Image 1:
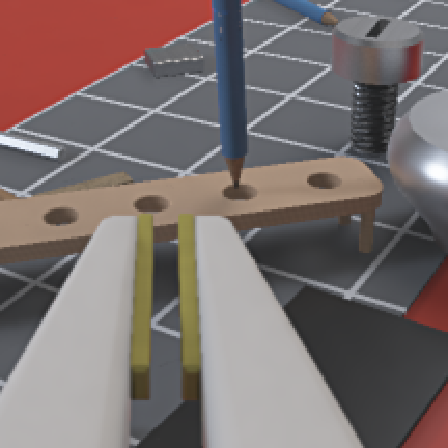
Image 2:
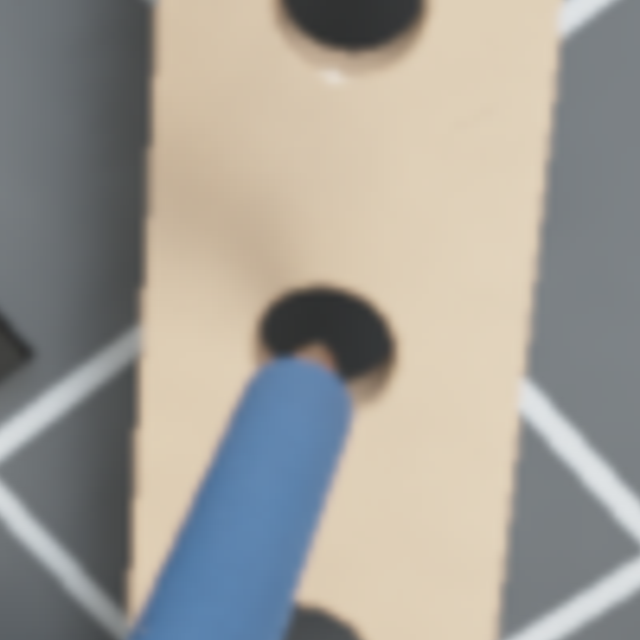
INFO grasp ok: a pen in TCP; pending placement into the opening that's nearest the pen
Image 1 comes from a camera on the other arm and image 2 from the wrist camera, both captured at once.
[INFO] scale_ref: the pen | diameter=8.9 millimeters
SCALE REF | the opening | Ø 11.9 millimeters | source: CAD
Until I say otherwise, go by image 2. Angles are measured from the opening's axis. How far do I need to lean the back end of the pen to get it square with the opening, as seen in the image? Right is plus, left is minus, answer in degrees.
5.3°
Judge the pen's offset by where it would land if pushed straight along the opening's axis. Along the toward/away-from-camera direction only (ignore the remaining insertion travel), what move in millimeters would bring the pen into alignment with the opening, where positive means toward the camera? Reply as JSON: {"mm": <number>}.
{"mm": -1.3}
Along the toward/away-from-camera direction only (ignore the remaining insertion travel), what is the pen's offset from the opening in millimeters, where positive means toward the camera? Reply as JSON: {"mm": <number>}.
{"mm": 1.3}
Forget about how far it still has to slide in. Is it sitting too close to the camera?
Yes
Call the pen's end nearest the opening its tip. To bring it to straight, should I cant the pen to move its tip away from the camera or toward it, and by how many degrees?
Tip toward the camera, 3.4°
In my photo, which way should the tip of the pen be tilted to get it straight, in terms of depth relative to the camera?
Toward the camera
